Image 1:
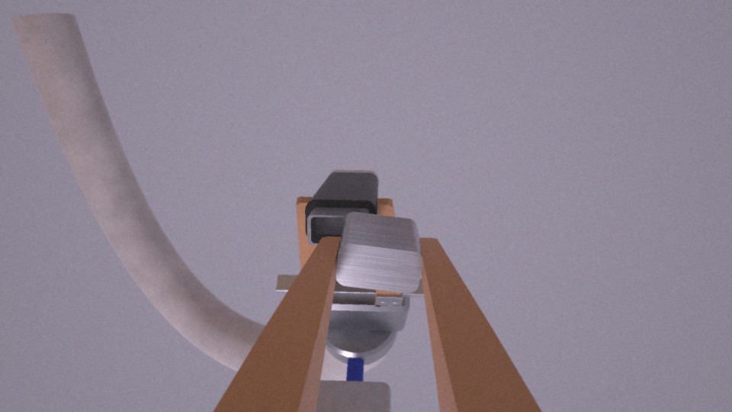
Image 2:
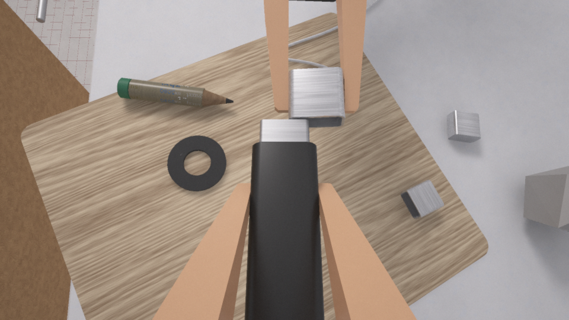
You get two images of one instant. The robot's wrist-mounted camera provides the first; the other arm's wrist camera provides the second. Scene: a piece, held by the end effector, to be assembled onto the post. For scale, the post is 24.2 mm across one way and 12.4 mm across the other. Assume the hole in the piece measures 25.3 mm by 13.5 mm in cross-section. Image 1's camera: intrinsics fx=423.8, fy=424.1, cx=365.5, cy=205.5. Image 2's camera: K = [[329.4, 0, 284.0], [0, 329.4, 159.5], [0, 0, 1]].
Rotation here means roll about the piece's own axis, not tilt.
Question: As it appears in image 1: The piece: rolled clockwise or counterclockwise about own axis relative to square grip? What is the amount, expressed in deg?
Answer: 7° clockwise
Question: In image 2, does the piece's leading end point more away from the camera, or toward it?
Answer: Toward
